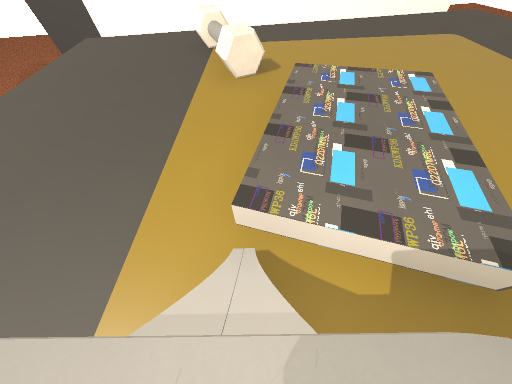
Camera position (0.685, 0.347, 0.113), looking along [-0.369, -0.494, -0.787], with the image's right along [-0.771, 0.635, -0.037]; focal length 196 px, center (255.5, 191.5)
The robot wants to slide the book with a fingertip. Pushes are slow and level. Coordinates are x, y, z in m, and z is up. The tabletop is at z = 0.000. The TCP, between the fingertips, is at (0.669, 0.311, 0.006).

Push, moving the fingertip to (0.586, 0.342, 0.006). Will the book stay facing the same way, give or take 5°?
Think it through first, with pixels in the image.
The push goes from (244, 256) to (378, 210).
In the image, it goes mostly right.
The center of mass is at (356, 131). Projected to the push's height, it's at (353, 136).
The push's line passes below the center of mass.
Pushing right, below the center of mass, turns it counterclockwise.
Answer: No.

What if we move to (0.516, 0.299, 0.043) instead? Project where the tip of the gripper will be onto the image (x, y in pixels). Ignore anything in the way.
(397, 90)

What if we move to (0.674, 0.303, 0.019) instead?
(225, 242)

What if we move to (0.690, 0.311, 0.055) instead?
(177, 244)
